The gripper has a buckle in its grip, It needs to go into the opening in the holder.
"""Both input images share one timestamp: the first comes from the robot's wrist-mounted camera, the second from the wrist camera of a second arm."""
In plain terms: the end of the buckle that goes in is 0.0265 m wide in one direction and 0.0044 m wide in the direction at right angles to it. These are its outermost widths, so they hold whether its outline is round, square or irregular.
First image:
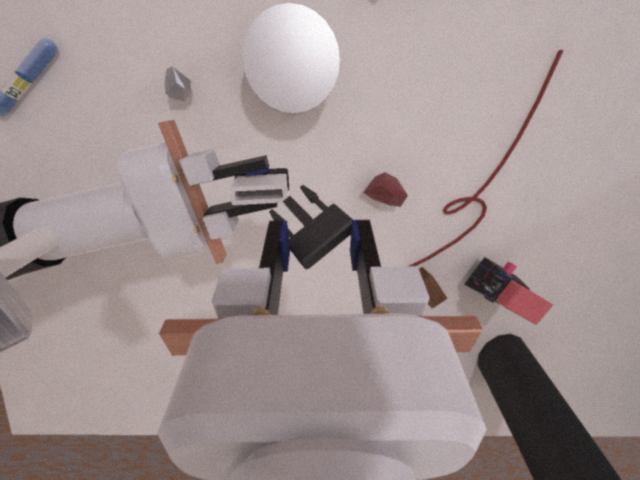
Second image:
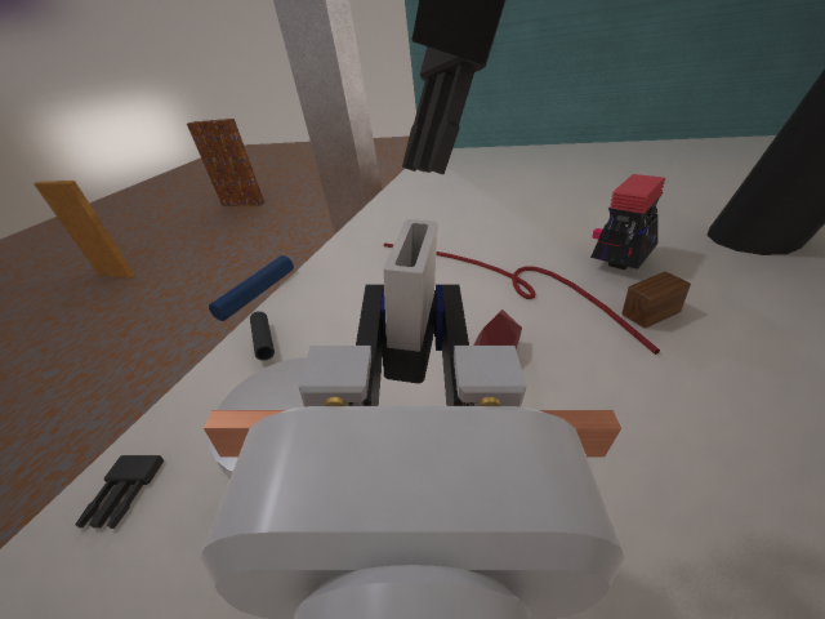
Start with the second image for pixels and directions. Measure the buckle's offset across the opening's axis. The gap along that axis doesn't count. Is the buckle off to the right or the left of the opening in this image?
The right

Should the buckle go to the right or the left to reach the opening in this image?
The left

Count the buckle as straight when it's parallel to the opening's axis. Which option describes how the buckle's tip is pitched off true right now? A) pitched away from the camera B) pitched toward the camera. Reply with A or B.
B

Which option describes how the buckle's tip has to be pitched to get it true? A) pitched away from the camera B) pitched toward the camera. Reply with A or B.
A

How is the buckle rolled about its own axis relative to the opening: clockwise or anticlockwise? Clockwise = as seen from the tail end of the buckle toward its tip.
anticlockwise

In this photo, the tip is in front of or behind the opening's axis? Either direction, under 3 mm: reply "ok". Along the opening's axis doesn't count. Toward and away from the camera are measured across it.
behind

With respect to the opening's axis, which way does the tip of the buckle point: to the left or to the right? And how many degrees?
16° left

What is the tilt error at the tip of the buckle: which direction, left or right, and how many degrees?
Left, 16°

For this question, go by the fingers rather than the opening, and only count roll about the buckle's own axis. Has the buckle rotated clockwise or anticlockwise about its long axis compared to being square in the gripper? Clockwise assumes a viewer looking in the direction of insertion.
anticlockwise
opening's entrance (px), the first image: (259, 194)
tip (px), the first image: (287, 200)
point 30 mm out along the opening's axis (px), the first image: (254, 211)
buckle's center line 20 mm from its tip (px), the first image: (304, 218)
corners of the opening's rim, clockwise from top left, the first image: (234, 191), (282, 188), (283, 198), (235, 200)
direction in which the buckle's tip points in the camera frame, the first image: [-0.50, -0.54, 0.68]
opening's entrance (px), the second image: (413, 242)
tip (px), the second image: (421, 170)
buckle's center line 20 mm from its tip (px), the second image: (440, 101)
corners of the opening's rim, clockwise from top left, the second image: (412, 222), (429, 224), (414, 267), (394, 265)
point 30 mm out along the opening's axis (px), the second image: (414, 134)
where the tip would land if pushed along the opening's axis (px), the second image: (420, 219)
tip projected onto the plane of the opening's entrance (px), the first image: (287, 192)

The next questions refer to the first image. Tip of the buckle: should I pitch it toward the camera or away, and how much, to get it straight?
Away, 8°

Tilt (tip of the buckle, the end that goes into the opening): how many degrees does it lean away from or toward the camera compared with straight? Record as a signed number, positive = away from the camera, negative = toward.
-8°

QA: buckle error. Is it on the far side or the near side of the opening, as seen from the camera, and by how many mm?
Near side, 4 mm

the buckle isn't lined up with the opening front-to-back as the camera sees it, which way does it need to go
back, away from the camera
